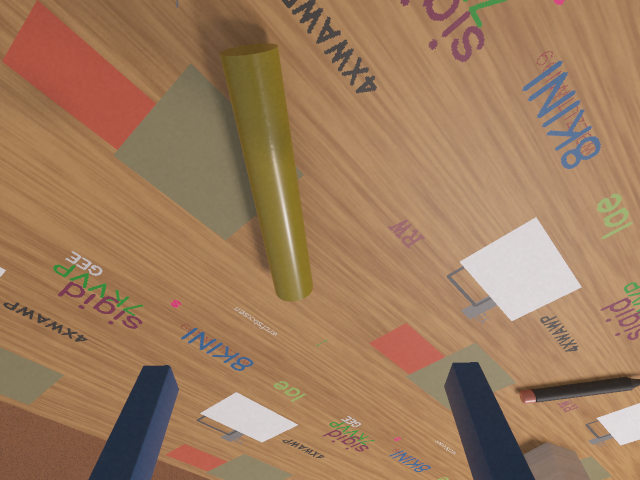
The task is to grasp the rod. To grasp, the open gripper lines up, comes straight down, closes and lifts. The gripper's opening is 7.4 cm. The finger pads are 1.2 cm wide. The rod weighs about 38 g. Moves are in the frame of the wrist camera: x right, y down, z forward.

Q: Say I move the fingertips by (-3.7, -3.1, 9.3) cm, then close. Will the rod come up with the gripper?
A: Yes.

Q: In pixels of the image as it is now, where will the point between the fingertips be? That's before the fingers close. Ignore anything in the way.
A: (245, 252)

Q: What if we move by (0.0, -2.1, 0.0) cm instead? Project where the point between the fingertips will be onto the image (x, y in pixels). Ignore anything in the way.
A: (312, 297)

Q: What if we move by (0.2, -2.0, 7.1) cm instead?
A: (319, 276)

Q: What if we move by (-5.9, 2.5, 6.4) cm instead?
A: (182, 379)

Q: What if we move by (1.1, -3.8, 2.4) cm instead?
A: (347, 235)
